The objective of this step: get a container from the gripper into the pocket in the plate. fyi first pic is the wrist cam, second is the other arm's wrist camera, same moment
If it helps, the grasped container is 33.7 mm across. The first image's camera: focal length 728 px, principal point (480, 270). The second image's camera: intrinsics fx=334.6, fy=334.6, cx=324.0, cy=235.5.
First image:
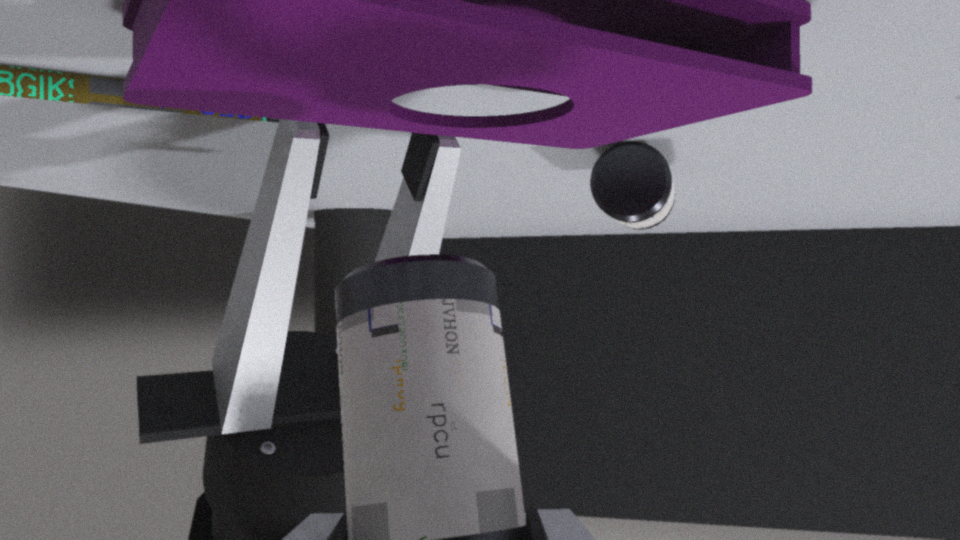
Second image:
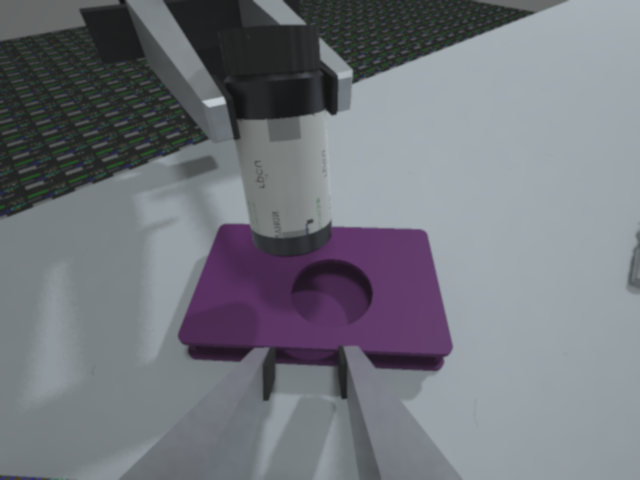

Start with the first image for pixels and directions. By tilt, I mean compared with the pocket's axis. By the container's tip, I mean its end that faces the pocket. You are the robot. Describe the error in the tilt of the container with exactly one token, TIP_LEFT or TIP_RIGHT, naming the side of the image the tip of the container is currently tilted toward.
TIP_LEFT
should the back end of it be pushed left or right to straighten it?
left
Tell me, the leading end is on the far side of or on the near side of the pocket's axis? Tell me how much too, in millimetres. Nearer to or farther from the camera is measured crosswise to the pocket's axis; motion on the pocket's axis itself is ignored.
near side, 7.8 mm
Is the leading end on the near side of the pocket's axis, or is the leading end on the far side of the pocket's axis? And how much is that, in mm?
near side, 7.8 mm
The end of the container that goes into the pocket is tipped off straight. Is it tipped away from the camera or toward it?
away
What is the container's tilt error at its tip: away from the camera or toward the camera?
The tip is off by 17.3° away from the camera.
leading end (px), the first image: (415, 277)
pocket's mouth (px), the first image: (480, 109)
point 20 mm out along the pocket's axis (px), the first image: (481, 198)
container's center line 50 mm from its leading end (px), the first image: (437, 525)
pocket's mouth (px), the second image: (331, 290)
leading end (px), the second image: (293, 238)
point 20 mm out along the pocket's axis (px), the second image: (331, 265)
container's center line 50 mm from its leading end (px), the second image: (279, 116)
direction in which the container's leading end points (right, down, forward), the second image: [0.06, 0.88, 0.47]
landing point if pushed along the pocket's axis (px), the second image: (298, 289)
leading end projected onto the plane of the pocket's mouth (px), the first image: (413, 100)
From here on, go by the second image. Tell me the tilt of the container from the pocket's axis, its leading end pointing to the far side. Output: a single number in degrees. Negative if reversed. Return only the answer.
-17.9
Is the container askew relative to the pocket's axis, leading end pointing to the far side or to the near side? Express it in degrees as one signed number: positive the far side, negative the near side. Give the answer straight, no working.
-17.9
